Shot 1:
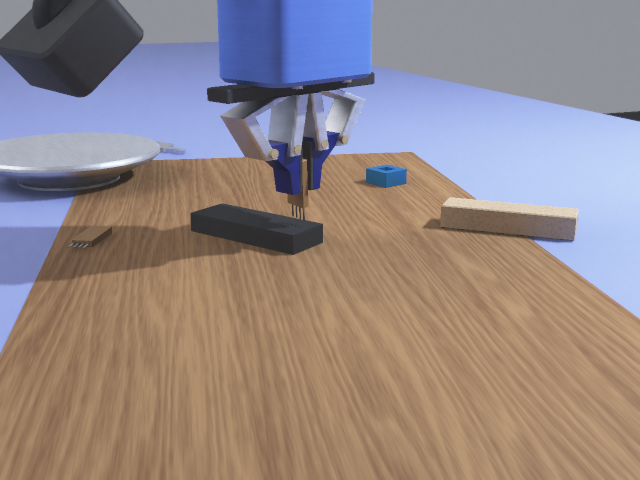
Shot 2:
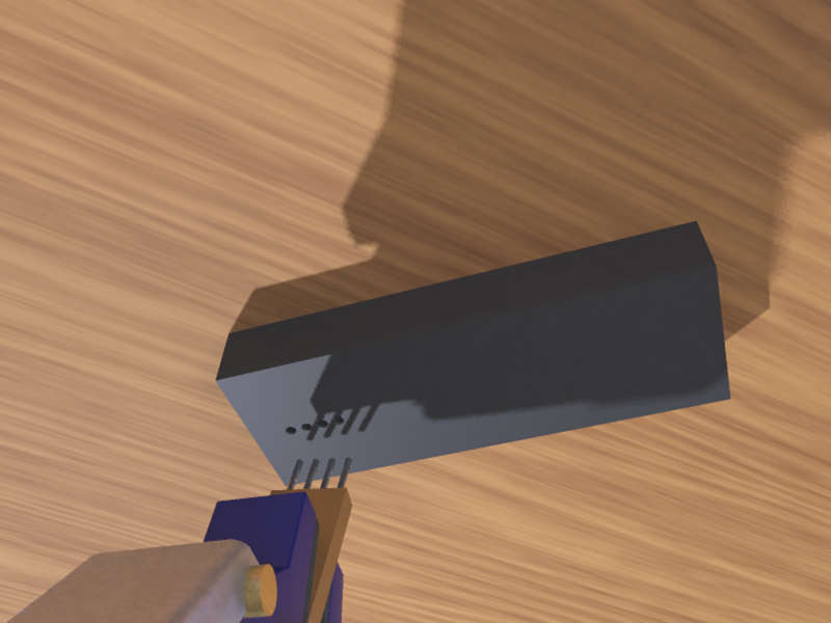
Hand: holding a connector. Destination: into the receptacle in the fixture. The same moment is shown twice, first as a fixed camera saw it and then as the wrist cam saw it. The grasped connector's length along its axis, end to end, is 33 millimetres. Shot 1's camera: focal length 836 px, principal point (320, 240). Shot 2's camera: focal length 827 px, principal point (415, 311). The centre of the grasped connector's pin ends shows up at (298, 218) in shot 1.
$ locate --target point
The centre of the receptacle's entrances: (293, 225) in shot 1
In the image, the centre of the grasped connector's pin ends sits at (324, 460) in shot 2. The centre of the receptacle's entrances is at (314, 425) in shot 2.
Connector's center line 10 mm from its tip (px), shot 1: (297, 200)
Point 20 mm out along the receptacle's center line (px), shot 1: (292, 187)
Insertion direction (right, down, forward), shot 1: [0.00, 0.95, 0.30]
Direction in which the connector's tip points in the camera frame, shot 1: [0.03, 0.89, 0.46]
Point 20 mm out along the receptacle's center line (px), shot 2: (298, 541)
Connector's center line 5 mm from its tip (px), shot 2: (316, 484)
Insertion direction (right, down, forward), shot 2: [0.02, -0.65, 0.76]
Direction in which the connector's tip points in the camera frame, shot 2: [0.14, -0.54, 0.83]
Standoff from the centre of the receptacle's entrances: 3.0 mm
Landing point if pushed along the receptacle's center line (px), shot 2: (326, 445)
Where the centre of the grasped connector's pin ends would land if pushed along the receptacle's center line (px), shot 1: (298, 223)
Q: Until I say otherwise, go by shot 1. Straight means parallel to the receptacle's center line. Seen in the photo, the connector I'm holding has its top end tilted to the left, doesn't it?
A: Yes
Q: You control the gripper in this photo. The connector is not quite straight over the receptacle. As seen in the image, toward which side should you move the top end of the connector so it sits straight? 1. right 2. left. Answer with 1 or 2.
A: 1
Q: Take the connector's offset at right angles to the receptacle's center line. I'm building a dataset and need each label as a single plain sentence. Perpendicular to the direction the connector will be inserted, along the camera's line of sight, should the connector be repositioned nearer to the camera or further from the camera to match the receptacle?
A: It should be repositioned nearer to the camera.
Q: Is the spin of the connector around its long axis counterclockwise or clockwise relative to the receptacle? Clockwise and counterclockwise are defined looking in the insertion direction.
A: Clockwise
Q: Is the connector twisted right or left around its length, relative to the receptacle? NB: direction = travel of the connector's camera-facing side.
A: Left
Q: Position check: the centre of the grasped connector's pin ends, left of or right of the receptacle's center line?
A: Right
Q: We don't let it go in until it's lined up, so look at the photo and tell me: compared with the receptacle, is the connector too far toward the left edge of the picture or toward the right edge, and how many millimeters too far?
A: Toward the right edge, 2.8 mm
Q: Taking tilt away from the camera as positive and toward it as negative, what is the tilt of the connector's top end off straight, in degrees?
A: -10°
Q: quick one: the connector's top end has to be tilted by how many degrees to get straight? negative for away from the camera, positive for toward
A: -10°
